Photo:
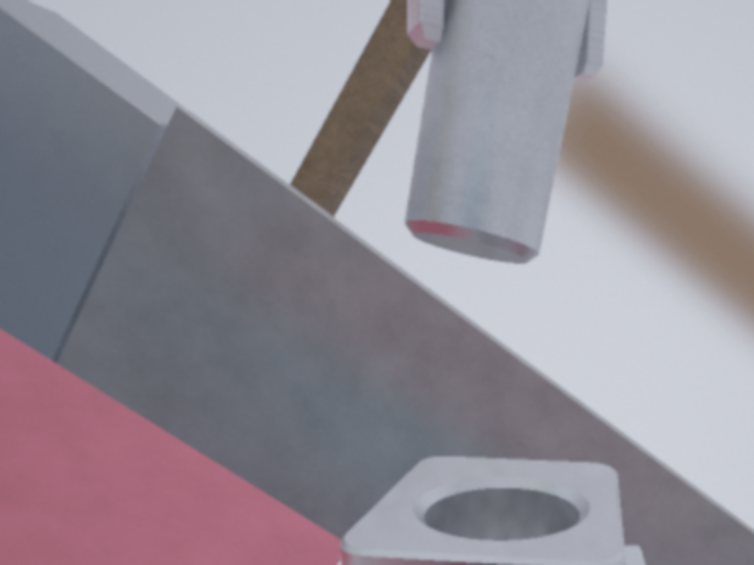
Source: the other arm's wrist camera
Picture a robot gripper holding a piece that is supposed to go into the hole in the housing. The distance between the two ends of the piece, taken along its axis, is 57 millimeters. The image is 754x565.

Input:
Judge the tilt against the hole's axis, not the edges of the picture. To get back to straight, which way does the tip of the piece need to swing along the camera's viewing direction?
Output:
Away from the camera

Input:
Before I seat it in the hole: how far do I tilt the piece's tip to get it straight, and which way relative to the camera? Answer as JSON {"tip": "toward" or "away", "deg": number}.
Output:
{"tip": "away", "deg": 5}

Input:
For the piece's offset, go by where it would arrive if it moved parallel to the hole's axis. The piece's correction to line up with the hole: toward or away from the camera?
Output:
Toward

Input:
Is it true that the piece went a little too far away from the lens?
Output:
Yes

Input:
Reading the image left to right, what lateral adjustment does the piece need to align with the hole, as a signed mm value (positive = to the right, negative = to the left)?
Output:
+6.3 mm

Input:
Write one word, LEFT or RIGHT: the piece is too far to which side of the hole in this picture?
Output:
LEFT

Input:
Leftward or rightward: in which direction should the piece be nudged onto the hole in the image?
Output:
Rightward

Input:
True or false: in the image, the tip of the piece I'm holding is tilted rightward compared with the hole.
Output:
False

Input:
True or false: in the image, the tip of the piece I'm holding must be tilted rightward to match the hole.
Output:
True
